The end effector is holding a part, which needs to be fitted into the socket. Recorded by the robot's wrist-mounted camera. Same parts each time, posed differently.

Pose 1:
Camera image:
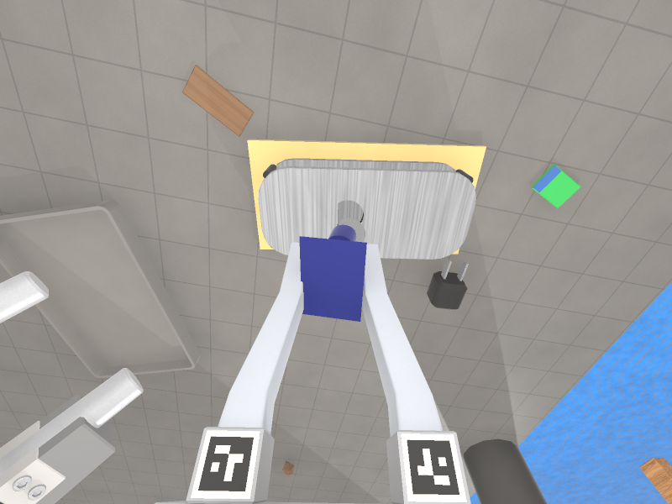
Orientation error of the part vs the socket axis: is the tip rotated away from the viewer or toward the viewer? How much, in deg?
Away, 4°
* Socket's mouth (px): [347, 215]
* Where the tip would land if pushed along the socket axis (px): [348, 218]

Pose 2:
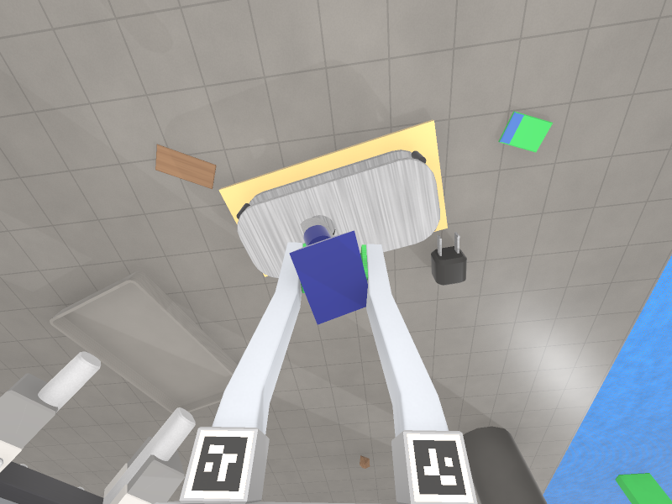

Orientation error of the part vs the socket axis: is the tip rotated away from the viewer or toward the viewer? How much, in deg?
Away, 6°
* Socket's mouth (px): [320, 229]
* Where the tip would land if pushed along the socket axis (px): [315, 212]

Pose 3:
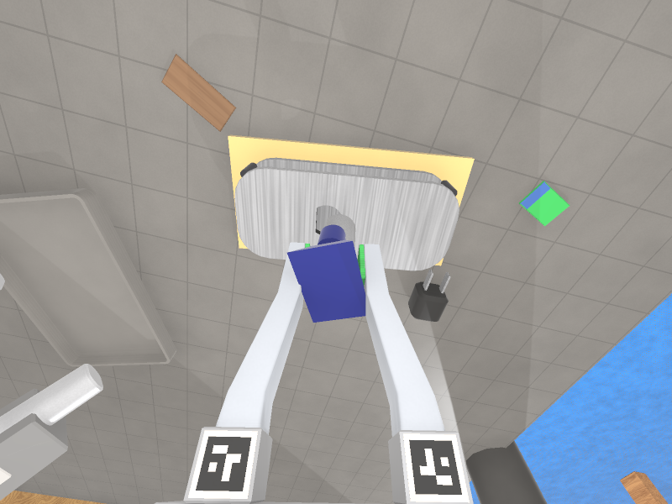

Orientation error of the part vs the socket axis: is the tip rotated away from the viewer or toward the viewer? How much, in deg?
Toward, 1°
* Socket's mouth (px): [326, 221]
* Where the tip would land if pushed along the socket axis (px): [340, 219]

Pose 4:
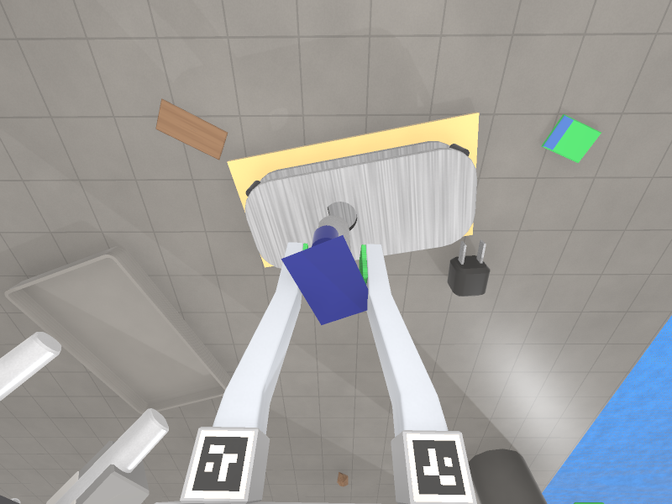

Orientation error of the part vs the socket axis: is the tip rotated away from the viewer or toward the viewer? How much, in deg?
0°
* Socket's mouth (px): [340, 218]
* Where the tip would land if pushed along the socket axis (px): [333, 222]

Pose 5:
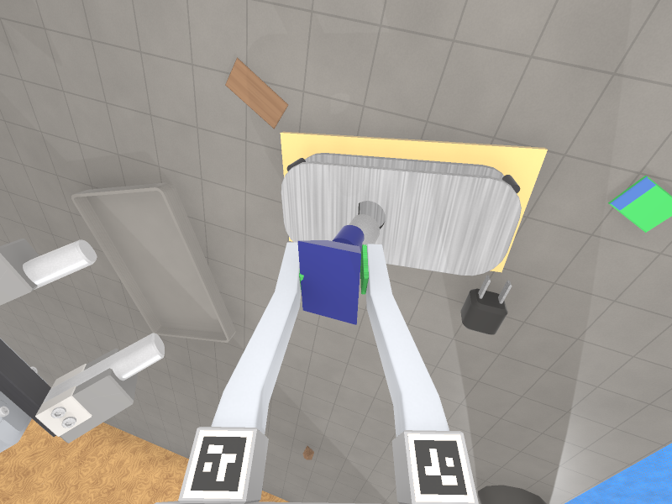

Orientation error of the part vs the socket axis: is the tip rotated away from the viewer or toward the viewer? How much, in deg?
Toward, 3°
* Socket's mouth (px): [368, 217]
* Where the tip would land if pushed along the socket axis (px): [368, 220]

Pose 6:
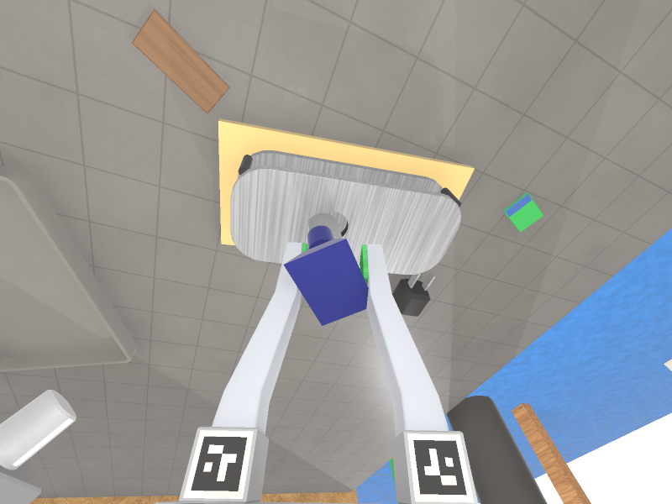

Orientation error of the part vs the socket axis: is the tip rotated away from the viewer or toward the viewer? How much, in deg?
Away, 5°
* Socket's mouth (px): [330, 226]
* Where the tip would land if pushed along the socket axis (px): [322, 225]

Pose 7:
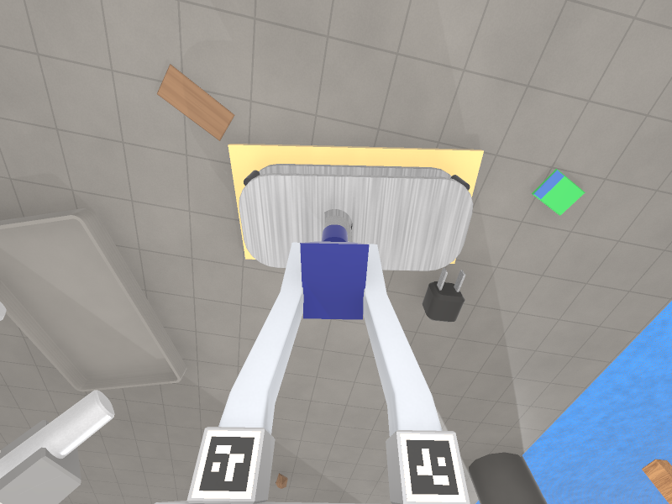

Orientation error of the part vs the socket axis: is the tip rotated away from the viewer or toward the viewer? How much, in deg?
0°
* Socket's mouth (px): [335, 225]
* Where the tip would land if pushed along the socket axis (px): [335, 225]
